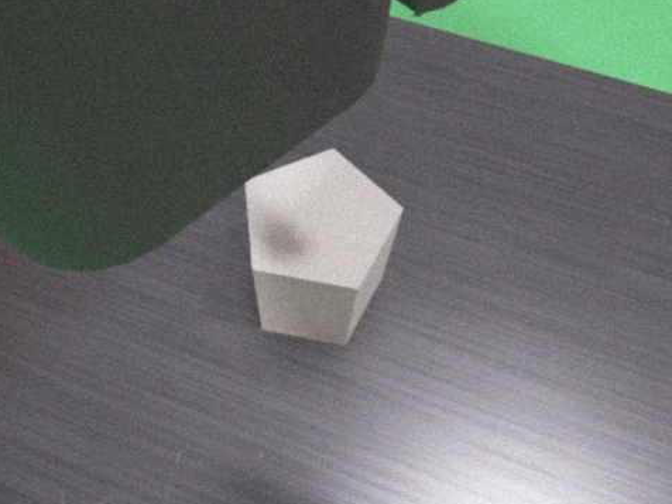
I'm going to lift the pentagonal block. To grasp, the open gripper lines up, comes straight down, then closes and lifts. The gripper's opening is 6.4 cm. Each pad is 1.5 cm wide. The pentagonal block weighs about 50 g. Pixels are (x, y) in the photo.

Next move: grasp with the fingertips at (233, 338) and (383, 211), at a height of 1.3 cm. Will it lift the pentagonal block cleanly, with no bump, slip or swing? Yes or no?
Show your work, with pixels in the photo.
Way in: clear.
The fingers overlap it by 3.1 cm from their tips.
Width at the pads: 4.0 cm
Once gripped, the pads press on it head-on.
Weight: about 50 g
Center of mass: (316, 254), 0.2 cm horizontally from the middle of where it's gripped
The pads can hold that.
Answer: Yes
